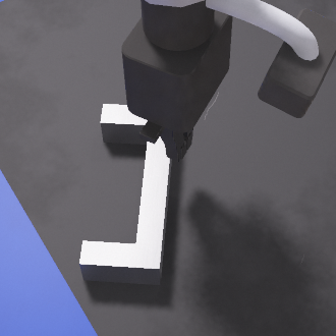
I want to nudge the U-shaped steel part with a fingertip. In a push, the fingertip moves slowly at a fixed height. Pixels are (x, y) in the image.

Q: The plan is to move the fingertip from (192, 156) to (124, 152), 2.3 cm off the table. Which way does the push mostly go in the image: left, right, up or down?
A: left

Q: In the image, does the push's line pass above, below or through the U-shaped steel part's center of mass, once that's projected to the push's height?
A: Above it

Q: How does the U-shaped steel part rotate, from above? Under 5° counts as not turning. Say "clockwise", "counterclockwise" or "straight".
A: counterclockwise
